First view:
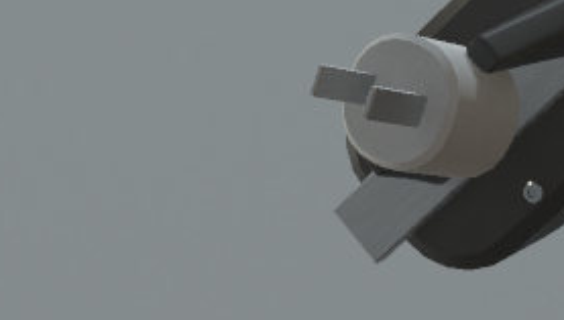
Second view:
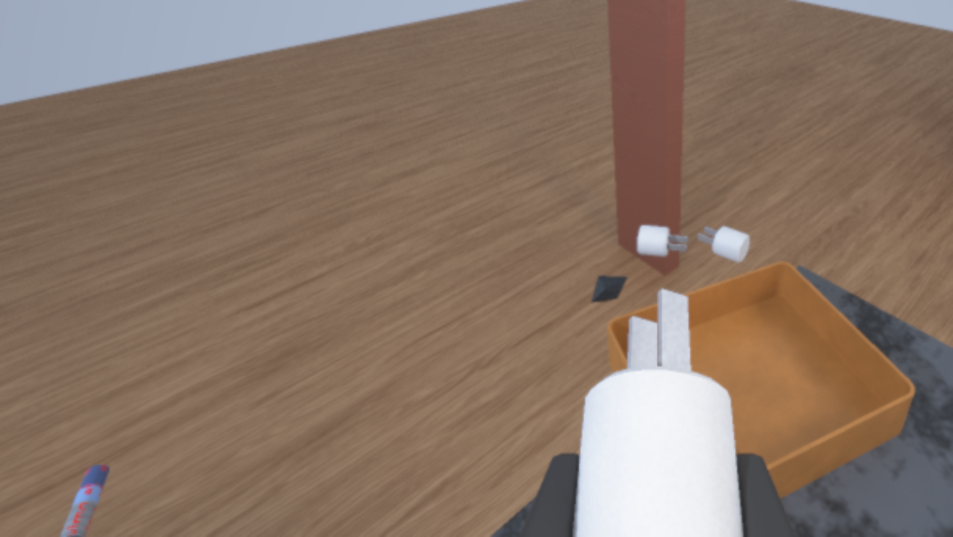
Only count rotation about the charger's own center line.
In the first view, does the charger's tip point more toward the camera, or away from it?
Toward

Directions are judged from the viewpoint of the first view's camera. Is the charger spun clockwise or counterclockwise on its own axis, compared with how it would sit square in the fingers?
Counterclockwise

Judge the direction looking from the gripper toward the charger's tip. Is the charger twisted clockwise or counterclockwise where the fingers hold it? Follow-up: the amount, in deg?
Clockwise, 30°
